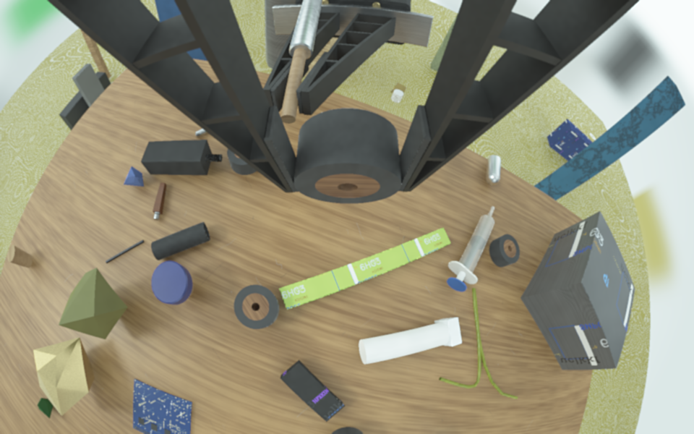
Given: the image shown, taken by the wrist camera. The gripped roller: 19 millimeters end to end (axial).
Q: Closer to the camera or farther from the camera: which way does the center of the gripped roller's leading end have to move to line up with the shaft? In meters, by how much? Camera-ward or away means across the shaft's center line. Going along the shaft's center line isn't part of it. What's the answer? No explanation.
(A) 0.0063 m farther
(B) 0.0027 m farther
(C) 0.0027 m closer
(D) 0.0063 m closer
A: D

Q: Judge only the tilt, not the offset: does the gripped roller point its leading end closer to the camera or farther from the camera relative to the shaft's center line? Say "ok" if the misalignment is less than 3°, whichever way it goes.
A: ok

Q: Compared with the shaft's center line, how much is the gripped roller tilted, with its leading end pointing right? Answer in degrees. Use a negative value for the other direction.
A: 0
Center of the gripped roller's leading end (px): [348, 137]
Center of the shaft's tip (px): [288, 119]
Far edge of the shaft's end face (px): [288, 123]
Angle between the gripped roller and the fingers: 90°
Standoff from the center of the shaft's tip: 0.0015 m
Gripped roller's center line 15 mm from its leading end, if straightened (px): [347, 175]
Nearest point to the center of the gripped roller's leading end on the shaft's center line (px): [287, 122]
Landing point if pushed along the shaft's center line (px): [348, 133]
